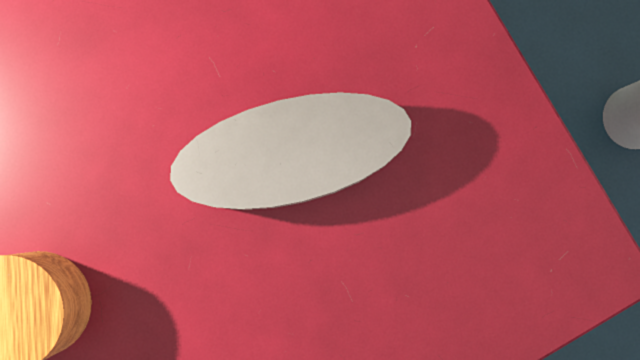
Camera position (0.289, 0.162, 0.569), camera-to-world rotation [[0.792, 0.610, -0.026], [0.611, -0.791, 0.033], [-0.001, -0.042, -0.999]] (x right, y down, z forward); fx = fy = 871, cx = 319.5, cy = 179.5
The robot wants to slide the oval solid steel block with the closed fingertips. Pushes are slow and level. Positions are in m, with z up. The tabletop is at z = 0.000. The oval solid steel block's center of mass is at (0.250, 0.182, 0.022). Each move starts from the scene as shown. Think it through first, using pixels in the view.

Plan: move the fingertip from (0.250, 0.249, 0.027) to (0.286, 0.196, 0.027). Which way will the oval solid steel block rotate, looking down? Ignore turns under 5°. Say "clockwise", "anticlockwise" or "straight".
Center of mass: (292, 153)
Path: (357, 68) to (350, 169)
Looking along the push, its line passes 0.037 m left of the center of mass.
Pushing on the left turns it clockwise.
Answer: clockwise

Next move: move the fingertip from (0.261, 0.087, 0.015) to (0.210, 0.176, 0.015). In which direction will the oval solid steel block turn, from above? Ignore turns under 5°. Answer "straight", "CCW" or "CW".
Center of mass: (292, 153)
Path: (213, 283) to (237, 123)
Looking along the push, its line passes 0.038 m left of the center of mass.
Pushing on the left turns it clockwise.
Answer: CW

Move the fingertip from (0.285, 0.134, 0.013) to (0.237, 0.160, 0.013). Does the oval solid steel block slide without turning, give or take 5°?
Center of mass: (292, 153)
Path: (289, 247) to (254, 168)
Looking along the push, its line passes 0.026 m left of the center of mass.
Pushing on the left turns it clockwise.
Answer: No.
